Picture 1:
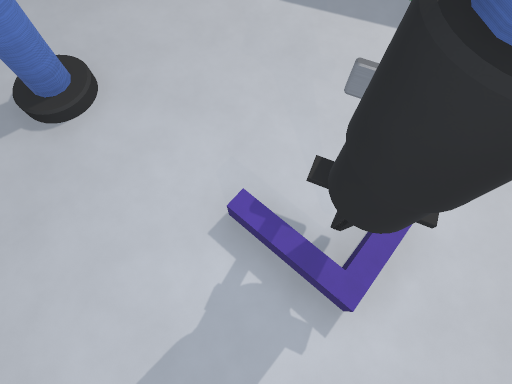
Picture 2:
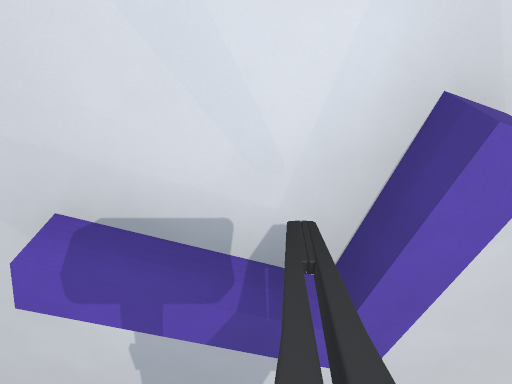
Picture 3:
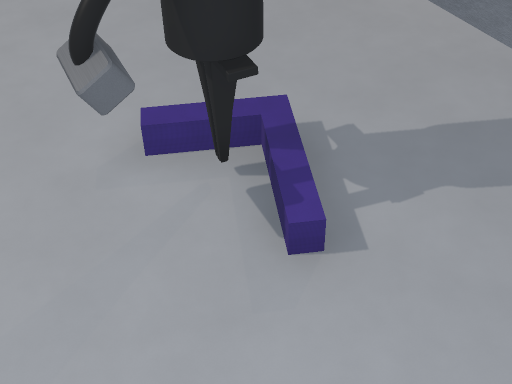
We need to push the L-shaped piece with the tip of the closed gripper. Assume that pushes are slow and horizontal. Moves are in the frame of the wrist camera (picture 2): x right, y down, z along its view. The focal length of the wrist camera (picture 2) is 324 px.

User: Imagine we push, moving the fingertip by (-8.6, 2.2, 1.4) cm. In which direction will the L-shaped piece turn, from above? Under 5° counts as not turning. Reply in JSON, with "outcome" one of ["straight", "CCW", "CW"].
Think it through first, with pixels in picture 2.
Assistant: The push goes from (300, 226) to (86, 275).
In picture 2, it goes mostly left.
The center of mass is at (286, 274).
The push's line passes above the center of mass.
Pushing left, above the center of mass, turns it counterclockwise.
Answer: {"outcome": "CCW"}
